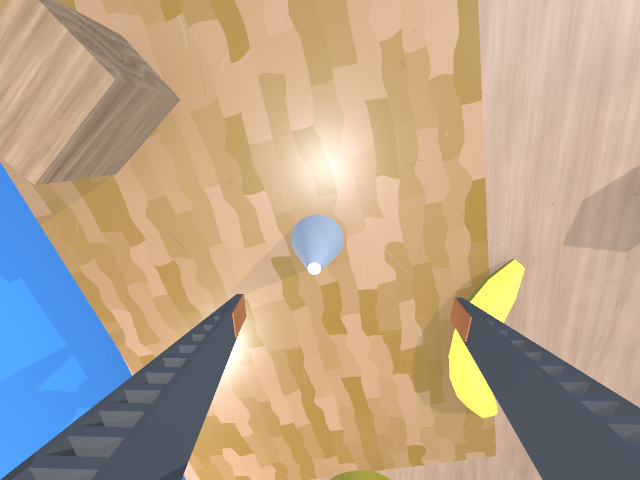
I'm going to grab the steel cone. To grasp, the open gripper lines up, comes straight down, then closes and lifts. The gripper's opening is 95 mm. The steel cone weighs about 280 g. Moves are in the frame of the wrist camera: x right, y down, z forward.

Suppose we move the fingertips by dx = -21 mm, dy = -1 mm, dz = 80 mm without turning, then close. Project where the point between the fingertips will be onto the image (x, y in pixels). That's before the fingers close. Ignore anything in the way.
[309, 278]

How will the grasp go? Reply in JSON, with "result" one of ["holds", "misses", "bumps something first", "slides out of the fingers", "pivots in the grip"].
{"result": "misses"}

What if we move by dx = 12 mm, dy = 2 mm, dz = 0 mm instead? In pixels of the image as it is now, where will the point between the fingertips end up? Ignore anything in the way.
[373, 312]

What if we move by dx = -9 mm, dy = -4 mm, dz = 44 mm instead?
[326, 283]

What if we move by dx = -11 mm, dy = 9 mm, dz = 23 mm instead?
[323, 313]

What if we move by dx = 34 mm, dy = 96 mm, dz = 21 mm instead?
[407, 475]

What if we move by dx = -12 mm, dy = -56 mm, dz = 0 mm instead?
[321, 185]

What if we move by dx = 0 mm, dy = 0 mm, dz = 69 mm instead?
[337, 282]

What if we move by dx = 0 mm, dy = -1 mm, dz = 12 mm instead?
[345, 299]

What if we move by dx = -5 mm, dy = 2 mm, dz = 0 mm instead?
[336, 311]
